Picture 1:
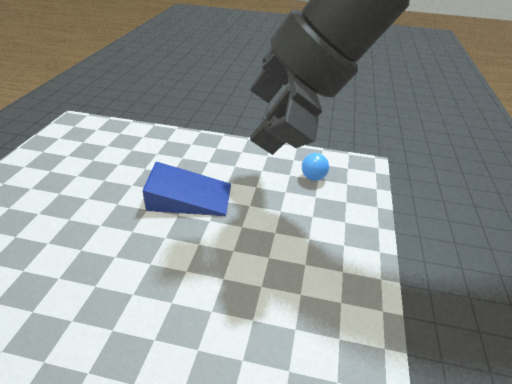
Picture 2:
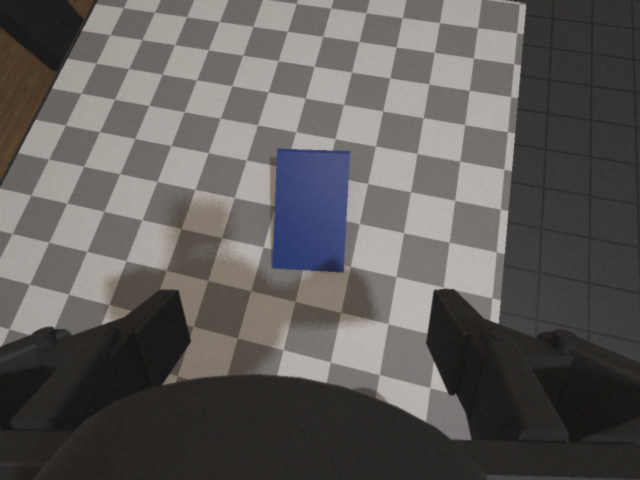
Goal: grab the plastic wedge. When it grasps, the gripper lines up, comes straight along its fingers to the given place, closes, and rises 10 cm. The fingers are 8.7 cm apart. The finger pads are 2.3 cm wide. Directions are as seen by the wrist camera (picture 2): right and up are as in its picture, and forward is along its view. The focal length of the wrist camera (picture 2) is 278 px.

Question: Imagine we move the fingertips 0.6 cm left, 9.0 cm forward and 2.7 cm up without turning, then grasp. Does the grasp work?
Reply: Yes

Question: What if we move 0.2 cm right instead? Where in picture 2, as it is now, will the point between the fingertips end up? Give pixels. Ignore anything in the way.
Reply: (310, 316)

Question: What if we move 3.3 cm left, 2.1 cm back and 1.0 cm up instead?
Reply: (184, 303)

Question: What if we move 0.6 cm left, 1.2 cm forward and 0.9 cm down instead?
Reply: (292, 331)

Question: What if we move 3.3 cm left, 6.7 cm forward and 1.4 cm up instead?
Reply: (256, 261)

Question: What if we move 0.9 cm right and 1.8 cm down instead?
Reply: (330, 366)

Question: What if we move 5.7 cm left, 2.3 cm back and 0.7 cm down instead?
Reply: (92, 365)

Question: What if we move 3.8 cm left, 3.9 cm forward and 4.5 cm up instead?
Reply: (233, 204)

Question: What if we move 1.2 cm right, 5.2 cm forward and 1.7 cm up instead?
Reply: (332, 259)
